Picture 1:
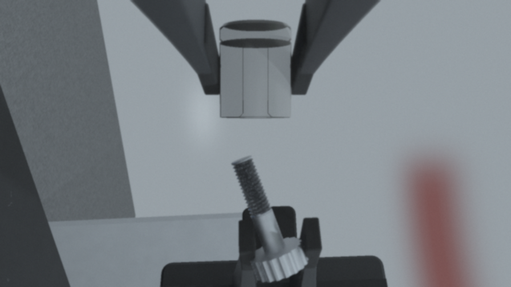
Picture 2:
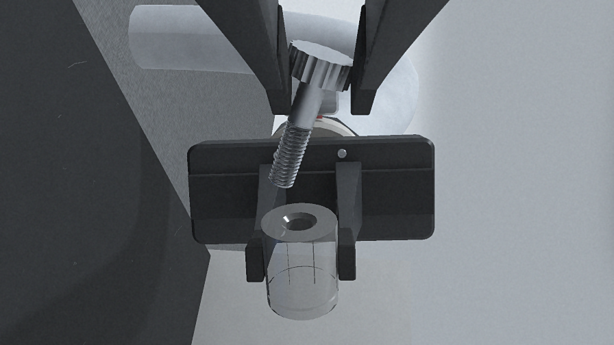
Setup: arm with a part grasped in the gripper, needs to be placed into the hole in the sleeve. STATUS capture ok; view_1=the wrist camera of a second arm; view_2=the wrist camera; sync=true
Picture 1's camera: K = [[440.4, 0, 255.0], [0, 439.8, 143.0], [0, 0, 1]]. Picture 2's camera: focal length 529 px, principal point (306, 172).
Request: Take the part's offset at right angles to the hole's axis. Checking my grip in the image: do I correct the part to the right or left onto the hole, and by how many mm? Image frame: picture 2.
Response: Right, 4.9 mm
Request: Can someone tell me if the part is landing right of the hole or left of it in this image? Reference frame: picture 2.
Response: It's landing left of it.
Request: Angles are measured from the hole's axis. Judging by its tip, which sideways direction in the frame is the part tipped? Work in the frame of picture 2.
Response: Left
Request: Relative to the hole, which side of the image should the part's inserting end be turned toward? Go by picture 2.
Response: Right
